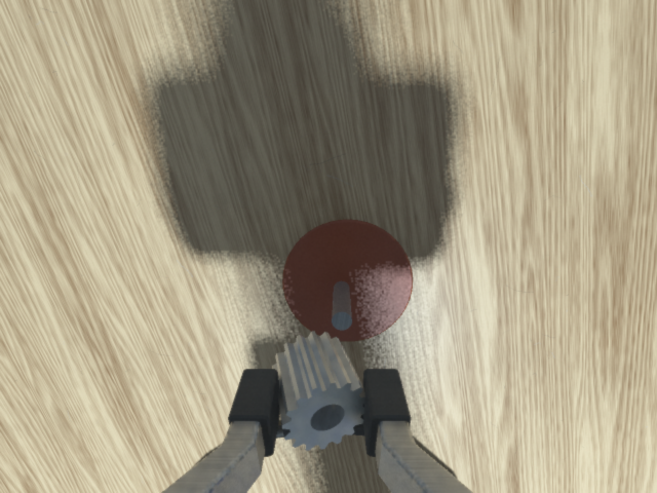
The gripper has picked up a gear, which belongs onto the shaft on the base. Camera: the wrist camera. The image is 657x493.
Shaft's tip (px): (341, 321)
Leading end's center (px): (309, 361)
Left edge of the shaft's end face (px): (331, 320)
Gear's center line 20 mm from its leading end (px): (326, 413)
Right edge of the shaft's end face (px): (351, 322)
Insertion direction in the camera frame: [0.04, -0.26, 0.97]
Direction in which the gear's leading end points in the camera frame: [-0.29, -0.36, 0.88]
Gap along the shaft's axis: 18 mm
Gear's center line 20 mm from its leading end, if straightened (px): (302, 408)
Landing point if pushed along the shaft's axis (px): (314, 333)

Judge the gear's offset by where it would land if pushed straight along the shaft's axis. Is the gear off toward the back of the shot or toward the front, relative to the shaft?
Toward the back

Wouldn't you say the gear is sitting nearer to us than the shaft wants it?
No

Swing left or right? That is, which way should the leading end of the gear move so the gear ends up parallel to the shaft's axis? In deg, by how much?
Right, 19.7°

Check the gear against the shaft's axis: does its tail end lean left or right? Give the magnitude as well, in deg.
Right, 19.7°

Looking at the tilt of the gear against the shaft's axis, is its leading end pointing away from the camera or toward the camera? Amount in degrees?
Toward, 6.3°

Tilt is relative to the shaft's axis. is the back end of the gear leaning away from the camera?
yes
